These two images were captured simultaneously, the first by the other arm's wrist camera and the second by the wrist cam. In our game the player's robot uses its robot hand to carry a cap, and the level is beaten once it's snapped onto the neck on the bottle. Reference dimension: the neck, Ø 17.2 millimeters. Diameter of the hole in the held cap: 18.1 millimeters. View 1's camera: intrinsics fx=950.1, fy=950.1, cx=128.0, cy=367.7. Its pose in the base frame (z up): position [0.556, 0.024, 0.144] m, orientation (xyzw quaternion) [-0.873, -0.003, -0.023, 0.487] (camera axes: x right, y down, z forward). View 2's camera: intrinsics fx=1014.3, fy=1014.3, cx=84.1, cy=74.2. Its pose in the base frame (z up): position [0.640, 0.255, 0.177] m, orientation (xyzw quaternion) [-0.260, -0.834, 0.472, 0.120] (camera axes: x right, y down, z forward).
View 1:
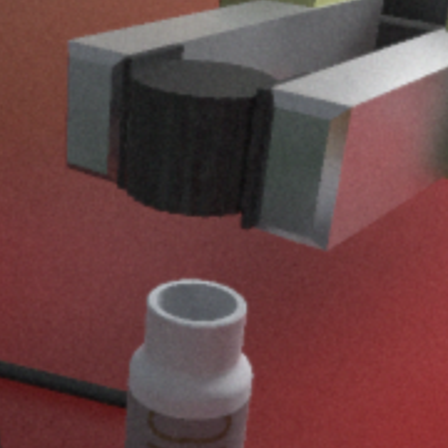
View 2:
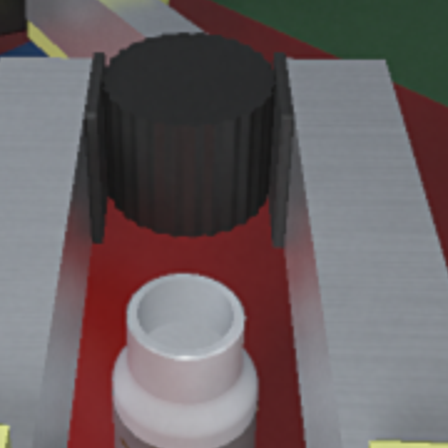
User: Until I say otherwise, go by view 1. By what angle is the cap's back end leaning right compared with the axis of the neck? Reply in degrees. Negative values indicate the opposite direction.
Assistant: 1
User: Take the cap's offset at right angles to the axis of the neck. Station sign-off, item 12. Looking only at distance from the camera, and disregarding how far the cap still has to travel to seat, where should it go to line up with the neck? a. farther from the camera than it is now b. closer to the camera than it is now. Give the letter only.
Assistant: a
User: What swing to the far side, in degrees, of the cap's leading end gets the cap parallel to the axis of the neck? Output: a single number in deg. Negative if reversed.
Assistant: 1
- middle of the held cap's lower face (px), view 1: (193, 190)
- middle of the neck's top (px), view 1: (196, 301)
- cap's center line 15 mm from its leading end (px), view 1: (202, 95)
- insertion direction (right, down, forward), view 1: [-0.04, 0.85, 0.53]
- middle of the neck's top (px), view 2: (185, 313)
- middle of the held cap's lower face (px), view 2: (187, 183)
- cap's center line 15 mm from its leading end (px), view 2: (188, 93)
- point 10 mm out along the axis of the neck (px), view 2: (185, 261)
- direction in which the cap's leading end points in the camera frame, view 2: [0.05, 0.84, 0.54]
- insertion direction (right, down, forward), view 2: [0.05, 0.85, 0.53]
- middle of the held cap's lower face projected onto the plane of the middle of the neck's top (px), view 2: (186, 295)
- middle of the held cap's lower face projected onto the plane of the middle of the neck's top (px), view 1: (184, 308)
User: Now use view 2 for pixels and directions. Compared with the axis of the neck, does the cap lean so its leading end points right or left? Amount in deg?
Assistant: 0 degrees
